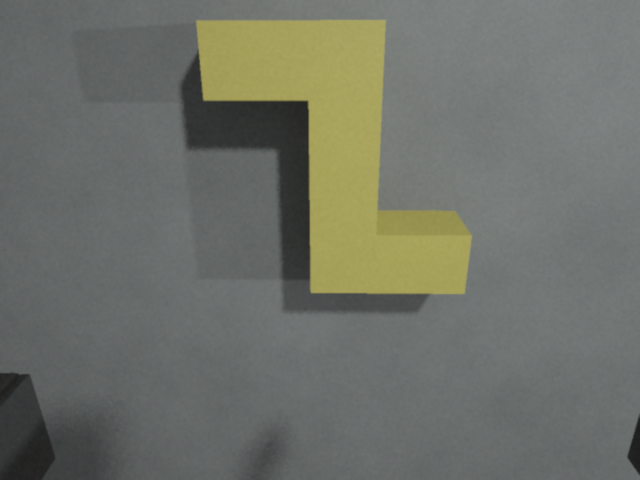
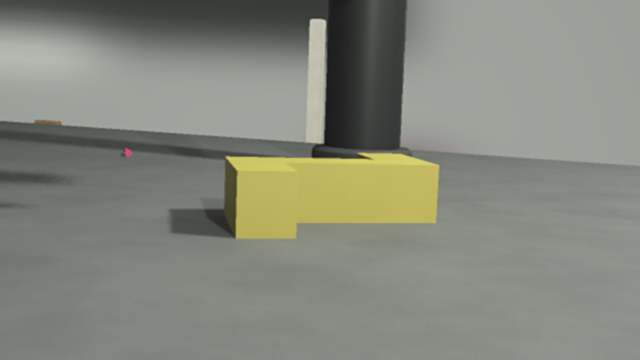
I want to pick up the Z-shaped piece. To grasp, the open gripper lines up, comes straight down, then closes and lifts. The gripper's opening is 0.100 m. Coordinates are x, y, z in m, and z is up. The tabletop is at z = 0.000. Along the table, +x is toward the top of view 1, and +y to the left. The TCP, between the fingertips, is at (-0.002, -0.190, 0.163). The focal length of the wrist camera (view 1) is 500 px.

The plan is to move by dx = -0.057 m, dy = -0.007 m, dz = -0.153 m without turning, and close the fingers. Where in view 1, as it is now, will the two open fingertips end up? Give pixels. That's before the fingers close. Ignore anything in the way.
(246, 285) and (448, 283)

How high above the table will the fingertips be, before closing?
0.010 m

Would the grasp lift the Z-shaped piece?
No

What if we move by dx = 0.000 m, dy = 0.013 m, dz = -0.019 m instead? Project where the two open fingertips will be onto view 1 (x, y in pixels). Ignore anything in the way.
(31, 349) and (518, 345)

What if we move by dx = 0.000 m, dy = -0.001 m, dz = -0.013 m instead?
(85, 368) and (603, 364)

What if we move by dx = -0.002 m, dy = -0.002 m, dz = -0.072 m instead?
(177, 254) and (507, 249)

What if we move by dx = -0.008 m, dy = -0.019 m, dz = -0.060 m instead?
(225, 290) and (579, 286)

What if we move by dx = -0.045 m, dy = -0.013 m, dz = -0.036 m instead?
(195, 451) and (566, 451)
